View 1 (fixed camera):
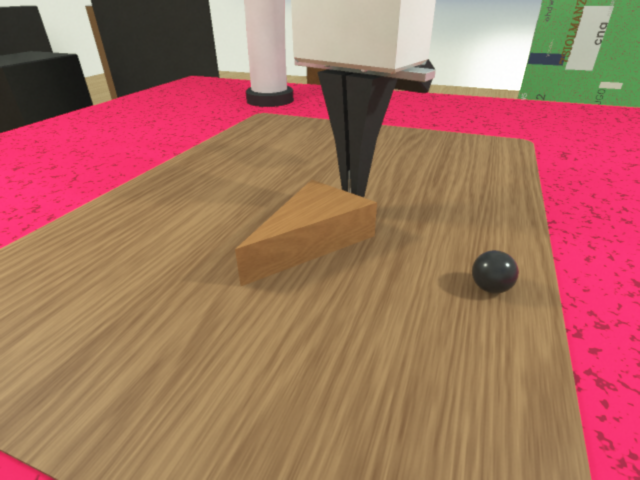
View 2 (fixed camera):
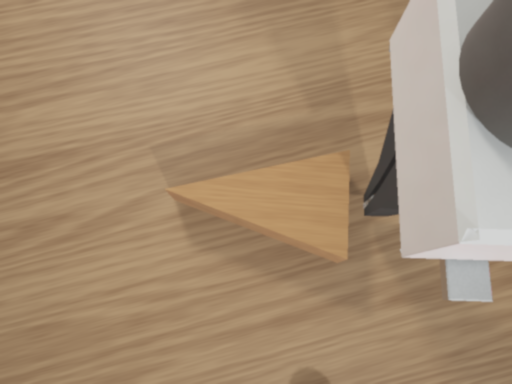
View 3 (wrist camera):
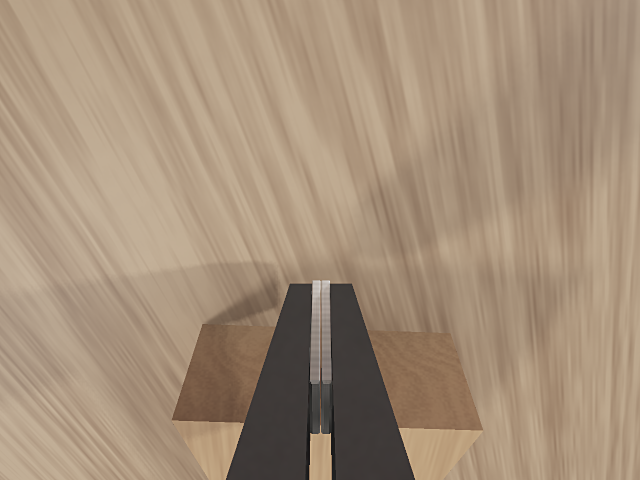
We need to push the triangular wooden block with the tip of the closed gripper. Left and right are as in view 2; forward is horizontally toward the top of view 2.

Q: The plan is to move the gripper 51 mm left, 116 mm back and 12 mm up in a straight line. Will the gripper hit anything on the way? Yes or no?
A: Yes
